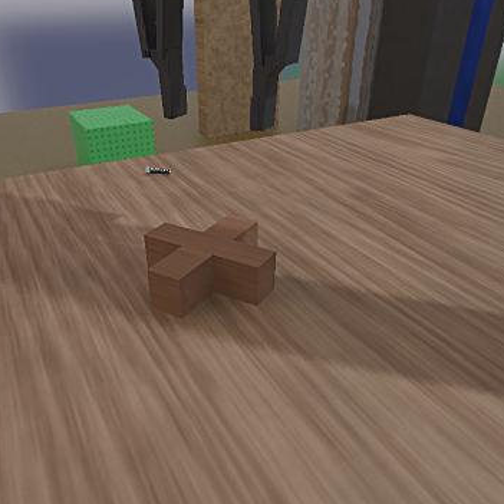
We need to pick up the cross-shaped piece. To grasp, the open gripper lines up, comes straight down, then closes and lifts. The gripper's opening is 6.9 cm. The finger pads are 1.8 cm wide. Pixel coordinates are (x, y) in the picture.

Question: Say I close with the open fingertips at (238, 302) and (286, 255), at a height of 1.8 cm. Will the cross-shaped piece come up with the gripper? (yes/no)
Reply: yes
